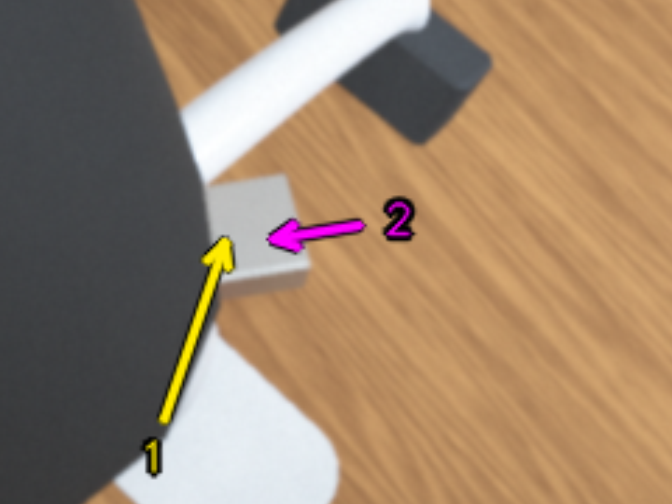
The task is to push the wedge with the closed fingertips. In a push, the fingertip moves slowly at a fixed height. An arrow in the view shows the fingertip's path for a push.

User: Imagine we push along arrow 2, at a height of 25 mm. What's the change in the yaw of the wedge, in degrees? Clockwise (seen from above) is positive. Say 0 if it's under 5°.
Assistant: 0
